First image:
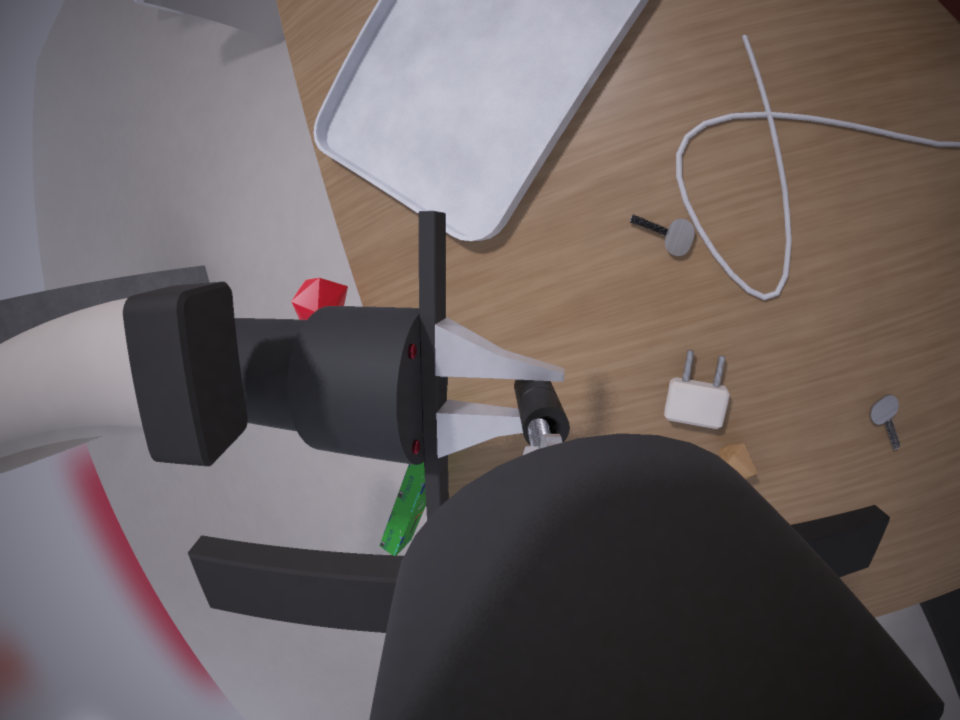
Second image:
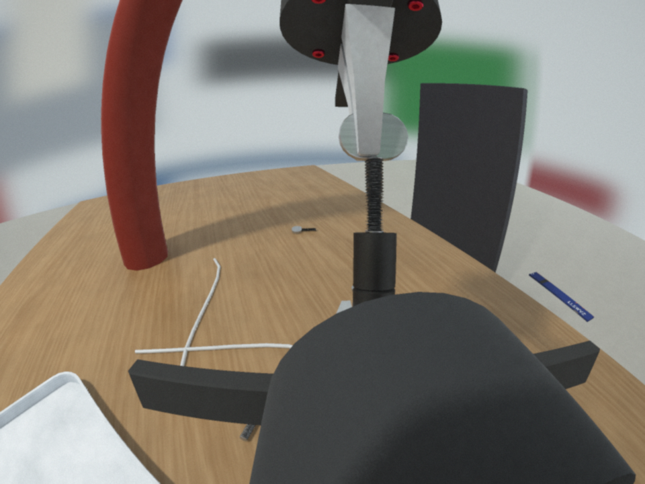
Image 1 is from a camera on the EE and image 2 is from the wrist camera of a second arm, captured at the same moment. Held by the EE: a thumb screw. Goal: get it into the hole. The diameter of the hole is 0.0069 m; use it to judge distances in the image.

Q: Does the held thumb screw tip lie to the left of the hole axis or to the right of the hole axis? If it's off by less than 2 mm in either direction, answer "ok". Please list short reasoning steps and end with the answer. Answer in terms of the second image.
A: Leading end at (374, 232), hole at (375, 232)
Gap along the axis ≈ 0.2 mm
Pushed straight in, it lands at (374, 232)
Its miss has a component of 0.7 px to the left
Scale that way ≈ 3.22 px/mm
Offset = 0.7 / 3.22 = 0.2 mm
=> ok
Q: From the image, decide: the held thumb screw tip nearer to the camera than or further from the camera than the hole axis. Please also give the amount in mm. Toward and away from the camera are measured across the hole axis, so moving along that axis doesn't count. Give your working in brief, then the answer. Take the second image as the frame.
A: The second image: leading end at (374, 232), hole at (375, 232)
The first image: leading end at (538, 427), hole at (546, 429)
Let g be the gap along the axis, d the offset away from the second image's camera, and s the offset to the right in the second image
s ≈ -0.2 mm
In the second image it looks 0.1 mm out along the axis: 1.0 g + 0.03 d = 0.1
In the first image it looks -2.1 mm across the axis (right is positive): 0.87 d - 0.49 s = -2.1
Solving: g = 0.2 mm, d = -2.5 mm
=> nearer, 2.5 mm
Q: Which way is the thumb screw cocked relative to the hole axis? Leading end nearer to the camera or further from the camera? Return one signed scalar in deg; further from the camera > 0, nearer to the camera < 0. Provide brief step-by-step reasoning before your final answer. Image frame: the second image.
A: If it were straight, the thumb screw would be seen about 89° from end-on
It's seen about 87° from end-on
Its rear end leans 89 - 87 = 2° nearer to the camera, so its leading end points further from the camera
=> 2
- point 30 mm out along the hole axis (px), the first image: (563, 482)
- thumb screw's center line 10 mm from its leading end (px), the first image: (541, 442)
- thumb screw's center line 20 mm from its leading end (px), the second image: (374, 167)
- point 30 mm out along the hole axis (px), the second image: (374, 139)
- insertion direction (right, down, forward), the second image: [0.00, 1.00, 0.06]
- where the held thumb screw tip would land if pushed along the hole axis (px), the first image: (538, 427)
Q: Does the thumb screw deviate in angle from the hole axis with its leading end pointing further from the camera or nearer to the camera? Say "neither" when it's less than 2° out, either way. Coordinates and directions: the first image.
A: neither
